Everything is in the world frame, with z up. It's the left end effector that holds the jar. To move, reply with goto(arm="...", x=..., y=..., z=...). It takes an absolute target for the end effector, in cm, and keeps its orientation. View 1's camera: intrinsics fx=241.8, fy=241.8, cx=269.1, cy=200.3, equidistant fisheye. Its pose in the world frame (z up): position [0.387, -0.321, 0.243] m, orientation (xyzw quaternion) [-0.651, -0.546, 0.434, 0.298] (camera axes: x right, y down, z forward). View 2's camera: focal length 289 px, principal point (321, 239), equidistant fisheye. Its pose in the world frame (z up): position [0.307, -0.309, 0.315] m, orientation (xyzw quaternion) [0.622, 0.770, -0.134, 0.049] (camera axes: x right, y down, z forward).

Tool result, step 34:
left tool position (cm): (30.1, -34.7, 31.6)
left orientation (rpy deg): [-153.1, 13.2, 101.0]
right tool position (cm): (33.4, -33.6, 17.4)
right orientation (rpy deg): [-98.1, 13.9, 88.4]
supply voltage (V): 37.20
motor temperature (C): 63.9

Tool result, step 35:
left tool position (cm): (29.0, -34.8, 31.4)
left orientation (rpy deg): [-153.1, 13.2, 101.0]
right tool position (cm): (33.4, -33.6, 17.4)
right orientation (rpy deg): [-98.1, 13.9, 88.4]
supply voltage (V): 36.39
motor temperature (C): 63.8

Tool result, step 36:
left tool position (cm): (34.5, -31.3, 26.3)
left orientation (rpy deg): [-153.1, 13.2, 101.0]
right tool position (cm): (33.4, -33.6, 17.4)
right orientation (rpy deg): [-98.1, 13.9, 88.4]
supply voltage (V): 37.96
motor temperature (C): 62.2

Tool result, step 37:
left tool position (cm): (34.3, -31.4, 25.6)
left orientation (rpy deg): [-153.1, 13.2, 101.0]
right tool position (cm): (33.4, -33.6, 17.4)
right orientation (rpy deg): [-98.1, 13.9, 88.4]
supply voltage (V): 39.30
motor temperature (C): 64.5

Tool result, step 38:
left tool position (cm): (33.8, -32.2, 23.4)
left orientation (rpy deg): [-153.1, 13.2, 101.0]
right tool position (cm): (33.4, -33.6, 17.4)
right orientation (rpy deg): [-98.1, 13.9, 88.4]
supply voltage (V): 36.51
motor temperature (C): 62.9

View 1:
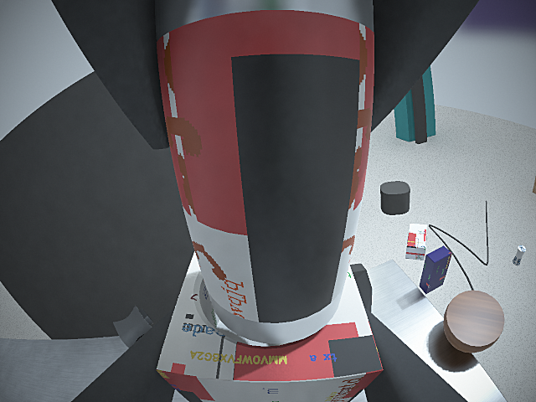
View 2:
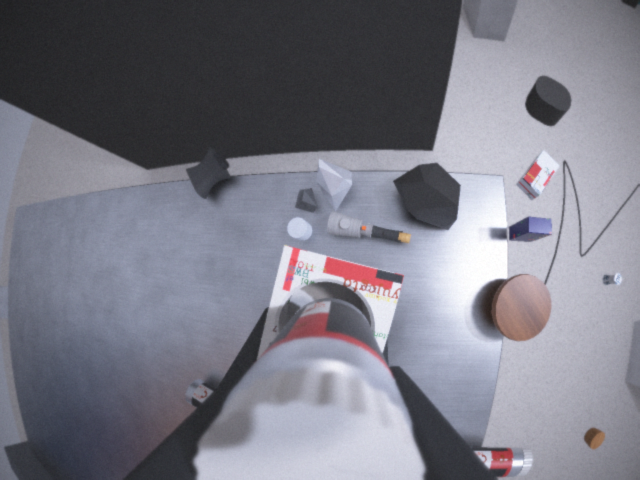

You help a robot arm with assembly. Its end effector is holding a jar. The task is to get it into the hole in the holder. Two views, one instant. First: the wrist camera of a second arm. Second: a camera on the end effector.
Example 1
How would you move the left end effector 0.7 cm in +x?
goto(arm="left", x=34.5, y=-32.2, z=23.4)

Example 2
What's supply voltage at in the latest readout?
36.51 V

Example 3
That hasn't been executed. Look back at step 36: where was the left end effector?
(34.5, -31.3, 26.3)
